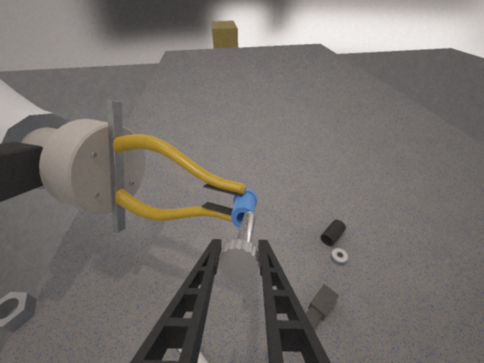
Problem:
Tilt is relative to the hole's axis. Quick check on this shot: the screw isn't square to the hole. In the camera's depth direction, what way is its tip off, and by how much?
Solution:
Toward the camera, 3°
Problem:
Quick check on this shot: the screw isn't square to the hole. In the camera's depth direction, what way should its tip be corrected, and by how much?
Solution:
Away from the camera, 3°
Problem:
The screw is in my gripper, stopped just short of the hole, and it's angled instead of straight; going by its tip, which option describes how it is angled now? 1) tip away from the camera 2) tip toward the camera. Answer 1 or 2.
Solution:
2
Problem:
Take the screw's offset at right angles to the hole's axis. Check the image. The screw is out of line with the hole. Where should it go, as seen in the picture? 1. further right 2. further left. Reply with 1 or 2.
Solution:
2
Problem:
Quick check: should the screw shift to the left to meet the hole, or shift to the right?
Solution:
It should shift to the left.
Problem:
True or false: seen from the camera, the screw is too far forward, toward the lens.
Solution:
True
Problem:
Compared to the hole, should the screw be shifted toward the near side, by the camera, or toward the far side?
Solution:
Toward the far side, 2.2 mm.
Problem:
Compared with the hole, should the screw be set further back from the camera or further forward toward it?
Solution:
Further back
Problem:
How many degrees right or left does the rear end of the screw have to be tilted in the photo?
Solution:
4° right.
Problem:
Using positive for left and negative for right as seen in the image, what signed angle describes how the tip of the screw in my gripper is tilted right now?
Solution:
-4°
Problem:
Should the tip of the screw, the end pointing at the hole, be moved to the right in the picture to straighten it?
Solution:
No
